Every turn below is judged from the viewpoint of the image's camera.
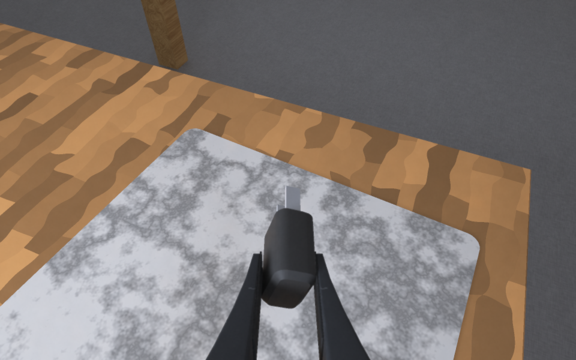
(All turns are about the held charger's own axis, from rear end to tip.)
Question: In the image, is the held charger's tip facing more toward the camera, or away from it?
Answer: Away
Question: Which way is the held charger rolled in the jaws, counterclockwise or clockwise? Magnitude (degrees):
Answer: Clockwise, 18.0 degrees
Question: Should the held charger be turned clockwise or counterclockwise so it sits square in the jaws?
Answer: Counterclockwise
